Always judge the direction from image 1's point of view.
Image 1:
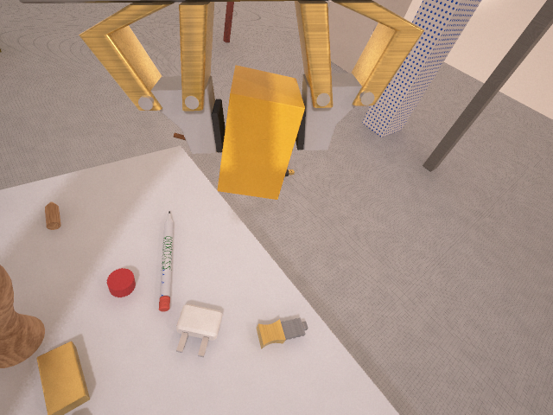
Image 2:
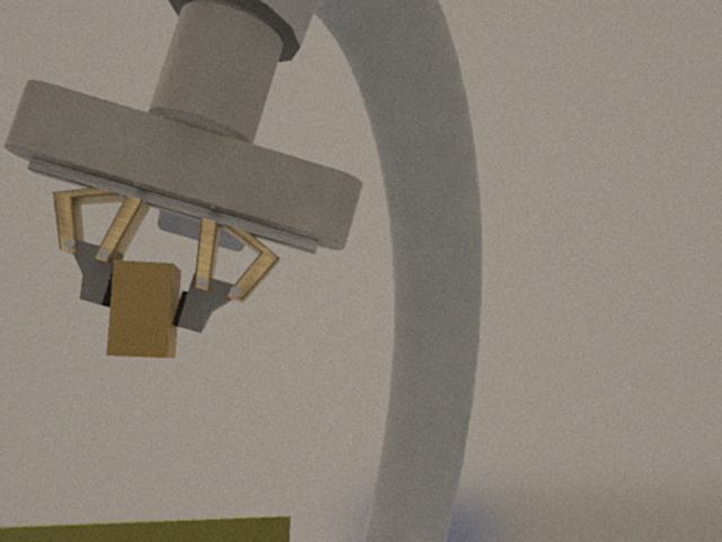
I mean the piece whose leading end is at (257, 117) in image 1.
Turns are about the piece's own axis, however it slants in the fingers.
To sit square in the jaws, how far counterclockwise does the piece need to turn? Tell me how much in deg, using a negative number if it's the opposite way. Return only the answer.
13.1
